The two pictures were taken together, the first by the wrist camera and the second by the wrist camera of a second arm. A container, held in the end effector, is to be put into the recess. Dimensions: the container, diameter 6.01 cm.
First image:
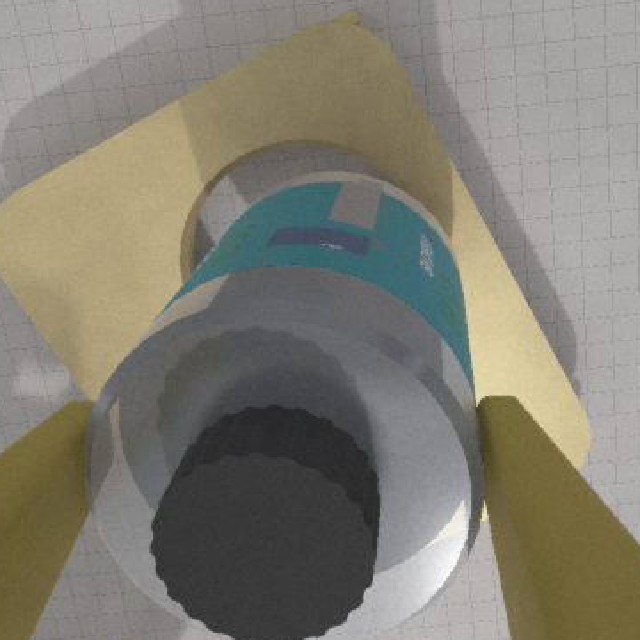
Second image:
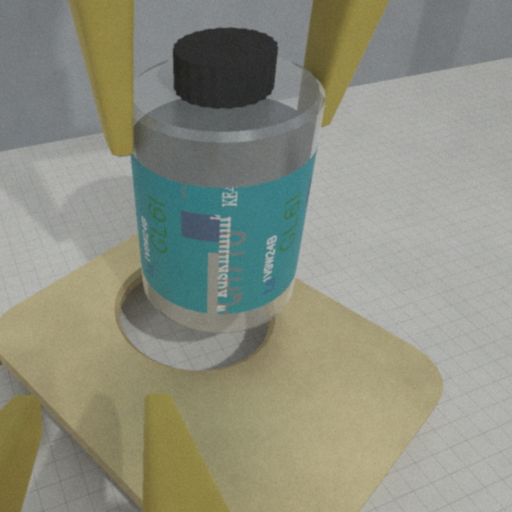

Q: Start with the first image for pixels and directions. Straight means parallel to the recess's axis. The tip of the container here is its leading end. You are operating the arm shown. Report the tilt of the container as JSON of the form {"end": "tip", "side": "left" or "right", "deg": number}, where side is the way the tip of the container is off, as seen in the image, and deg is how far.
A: {"end": "tip", "side": "right", "deg": 3.7}
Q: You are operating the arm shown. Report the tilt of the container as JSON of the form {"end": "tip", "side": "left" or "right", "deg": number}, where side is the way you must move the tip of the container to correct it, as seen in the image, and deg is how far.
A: {"end": "tip", "side": "left", "deg": 3.7}
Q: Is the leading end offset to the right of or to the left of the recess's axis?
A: right
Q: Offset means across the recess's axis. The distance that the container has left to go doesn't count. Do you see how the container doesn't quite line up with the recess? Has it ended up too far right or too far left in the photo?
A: It's ended up too far right.
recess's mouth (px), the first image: [308, 266]
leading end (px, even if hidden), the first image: [339, 288]
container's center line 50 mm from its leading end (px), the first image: [309, 389]
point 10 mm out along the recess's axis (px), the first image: [305, 279]
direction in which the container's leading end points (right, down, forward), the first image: [0.06, -0.28, 0.96]
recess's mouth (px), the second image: [194, 306]
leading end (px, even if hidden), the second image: [217, 279]
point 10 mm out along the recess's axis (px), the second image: [195, 289]
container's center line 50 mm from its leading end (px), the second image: [220, 174]
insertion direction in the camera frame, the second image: [0.00, 0.75, 0.67]
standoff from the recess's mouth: 14.2 mm
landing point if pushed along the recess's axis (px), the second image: [214, 303]
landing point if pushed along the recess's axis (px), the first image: [341, 268]
